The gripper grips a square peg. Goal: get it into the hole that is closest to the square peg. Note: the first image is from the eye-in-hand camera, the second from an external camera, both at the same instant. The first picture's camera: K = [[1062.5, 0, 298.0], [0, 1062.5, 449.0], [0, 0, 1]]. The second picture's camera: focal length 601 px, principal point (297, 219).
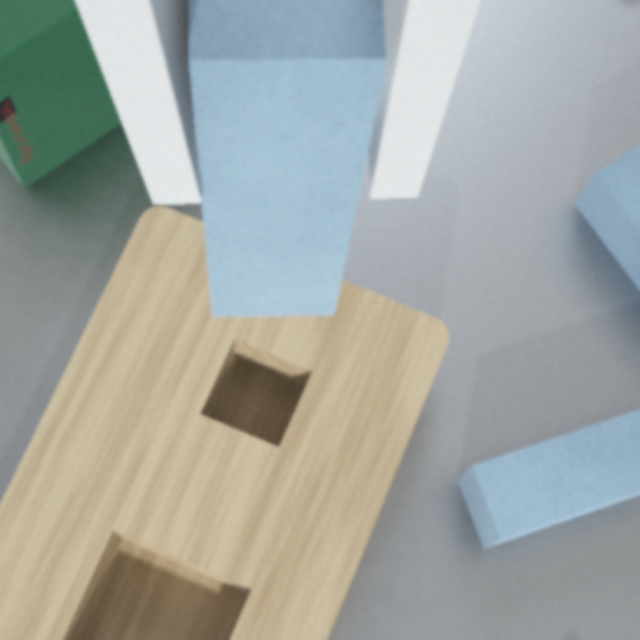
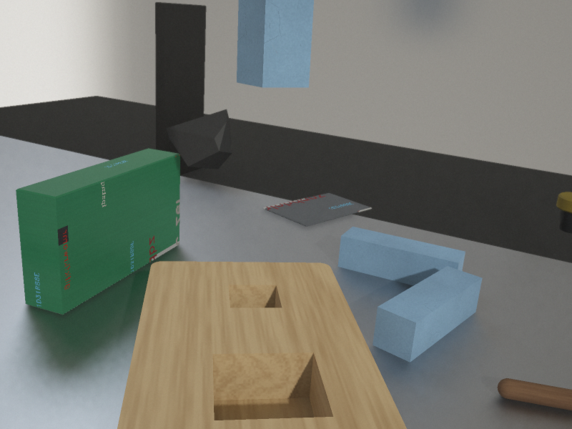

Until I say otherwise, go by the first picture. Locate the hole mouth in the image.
(256, 392)
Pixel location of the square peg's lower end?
(271, 259)
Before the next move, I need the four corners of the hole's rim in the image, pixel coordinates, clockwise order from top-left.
(234, 338), (312, 370), (279, 447), (199, 414)
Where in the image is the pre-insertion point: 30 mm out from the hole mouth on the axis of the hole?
(256, 353)
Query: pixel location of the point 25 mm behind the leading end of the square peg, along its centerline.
(275, 177)
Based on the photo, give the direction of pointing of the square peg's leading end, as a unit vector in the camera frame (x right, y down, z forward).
[-0.05, 0.25, 0.97]
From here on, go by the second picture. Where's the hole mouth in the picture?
(254, 295)
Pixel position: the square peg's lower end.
(272, 85)
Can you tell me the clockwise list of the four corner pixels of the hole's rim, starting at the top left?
(228, 284), (276, 285), (282, 307), (230, 307)
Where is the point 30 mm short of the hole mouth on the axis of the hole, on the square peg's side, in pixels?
(258, 223)
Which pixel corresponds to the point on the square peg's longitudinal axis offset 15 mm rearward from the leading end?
(274, 39)
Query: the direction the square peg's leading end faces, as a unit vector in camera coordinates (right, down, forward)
[-0.05, 0.96, 0.29]
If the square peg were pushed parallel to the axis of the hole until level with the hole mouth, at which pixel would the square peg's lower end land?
(260, 295)
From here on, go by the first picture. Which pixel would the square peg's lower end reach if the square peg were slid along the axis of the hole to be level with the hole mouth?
(265, 395)
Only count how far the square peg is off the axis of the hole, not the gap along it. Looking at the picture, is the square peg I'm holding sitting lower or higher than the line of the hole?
lower
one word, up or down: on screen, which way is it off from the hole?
down
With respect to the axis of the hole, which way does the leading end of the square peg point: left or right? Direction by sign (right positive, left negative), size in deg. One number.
0
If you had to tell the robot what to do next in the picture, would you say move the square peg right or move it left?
I'd say move it left.
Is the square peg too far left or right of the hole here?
right
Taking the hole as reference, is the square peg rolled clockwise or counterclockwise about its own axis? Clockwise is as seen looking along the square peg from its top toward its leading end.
counterclockwise
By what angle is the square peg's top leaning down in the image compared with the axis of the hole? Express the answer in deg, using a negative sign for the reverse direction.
-3
